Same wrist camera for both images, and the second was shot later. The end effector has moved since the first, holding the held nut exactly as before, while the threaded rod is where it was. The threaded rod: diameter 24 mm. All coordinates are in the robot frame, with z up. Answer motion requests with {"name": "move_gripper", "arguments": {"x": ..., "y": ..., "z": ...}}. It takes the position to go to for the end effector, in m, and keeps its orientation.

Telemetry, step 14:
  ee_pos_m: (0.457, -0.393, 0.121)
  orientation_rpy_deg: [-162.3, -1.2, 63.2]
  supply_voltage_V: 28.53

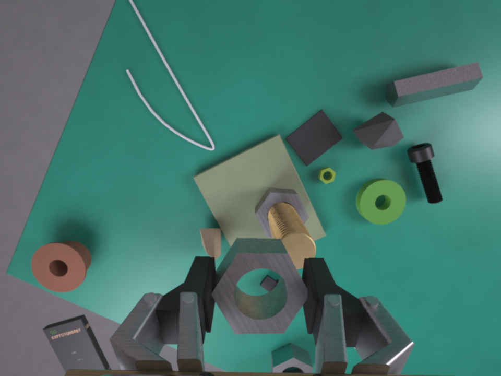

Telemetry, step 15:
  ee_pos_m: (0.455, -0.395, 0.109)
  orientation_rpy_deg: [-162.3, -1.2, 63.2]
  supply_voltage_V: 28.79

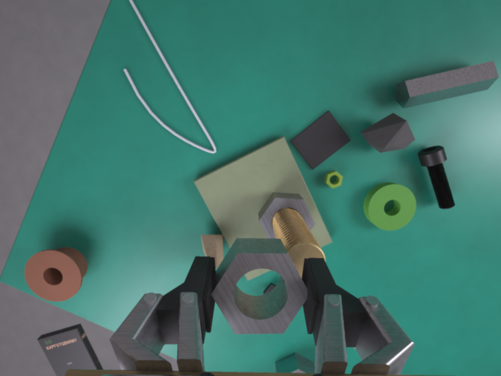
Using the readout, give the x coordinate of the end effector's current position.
0.455

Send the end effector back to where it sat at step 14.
{"name": "move_gripper", "arguments": {"x": 0.457, "y": -0.393, "z": 0.121}}

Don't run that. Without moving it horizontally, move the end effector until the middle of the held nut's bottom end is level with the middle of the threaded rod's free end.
{"name": "move_gripper", "arguments": {"x": 0.455, "y": -0.395, "z": 0.101}}
